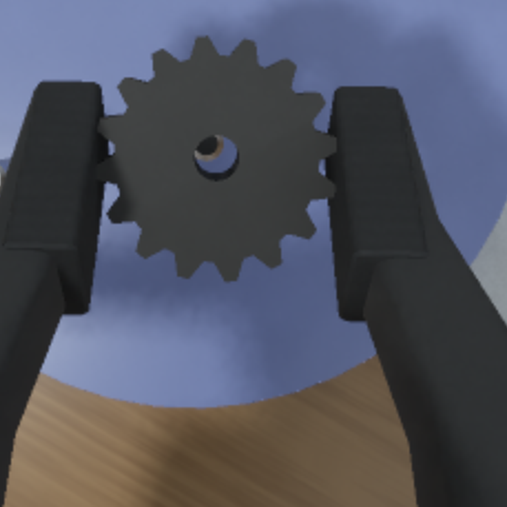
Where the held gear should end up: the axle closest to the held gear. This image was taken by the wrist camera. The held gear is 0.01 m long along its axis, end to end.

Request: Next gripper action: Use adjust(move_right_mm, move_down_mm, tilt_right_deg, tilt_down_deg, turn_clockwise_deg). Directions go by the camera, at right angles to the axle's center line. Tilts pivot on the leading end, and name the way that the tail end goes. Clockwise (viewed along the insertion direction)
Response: adjust(-1.7, -0.9, -1, -3, 0)
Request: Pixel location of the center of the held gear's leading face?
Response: (215, 152)
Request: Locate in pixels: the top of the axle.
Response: (206, 143)
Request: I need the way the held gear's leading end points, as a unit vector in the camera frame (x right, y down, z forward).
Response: [0.00, 0.04, 1.00]
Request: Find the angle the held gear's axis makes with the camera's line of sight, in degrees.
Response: 5°
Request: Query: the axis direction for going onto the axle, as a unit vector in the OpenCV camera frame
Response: [0.01, 0.09, 1.00]
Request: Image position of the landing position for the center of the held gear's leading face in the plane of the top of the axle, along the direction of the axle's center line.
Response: (215, 148)
